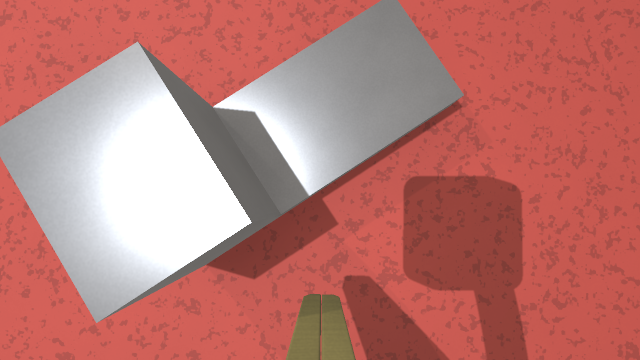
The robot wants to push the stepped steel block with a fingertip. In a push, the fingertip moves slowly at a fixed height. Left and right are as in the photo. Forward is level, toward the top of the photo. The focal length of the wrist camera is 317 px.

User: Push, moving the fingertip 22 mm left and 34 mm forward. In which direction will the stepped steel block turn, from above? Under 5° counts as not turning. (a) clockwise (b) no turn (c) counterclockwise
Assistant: b
